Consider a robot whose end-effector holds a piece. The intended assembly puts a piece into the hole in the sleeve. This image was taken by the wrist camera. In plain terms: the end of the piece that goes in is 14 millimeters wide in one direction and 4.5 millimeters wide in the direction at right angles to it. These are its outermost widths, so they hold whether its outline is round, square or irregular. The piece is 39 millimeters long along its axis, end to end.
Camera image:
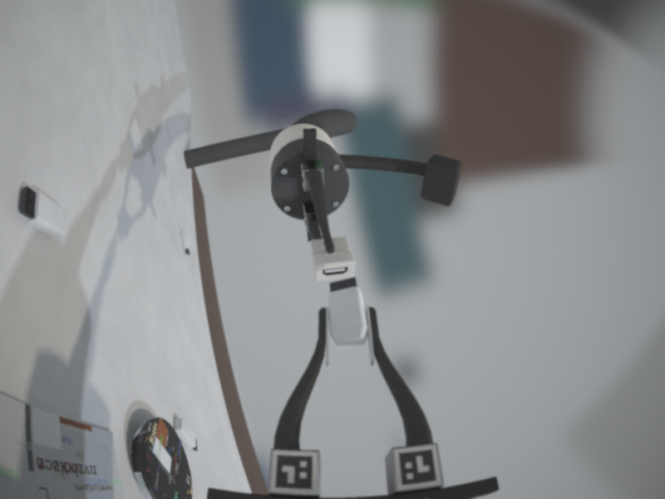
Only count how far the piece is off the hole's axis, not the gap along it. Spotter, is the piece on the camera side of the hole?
Yes
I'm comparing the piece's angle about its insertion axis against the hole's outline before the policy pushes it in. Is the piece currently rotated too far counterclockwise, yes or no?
Yes.
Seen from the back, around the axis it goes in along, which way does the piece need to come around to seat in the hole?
Clockwise
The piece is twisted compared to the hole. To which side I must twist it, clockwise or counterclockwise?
Clockwise
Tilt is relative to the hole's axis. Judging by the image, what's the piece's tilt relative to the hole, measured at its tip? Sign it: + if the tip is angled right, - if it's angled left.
7°
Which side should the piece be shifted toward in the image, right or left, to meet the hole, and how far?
Left, 2.6 mm
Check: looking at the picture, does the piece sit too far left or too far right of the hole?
Too far right
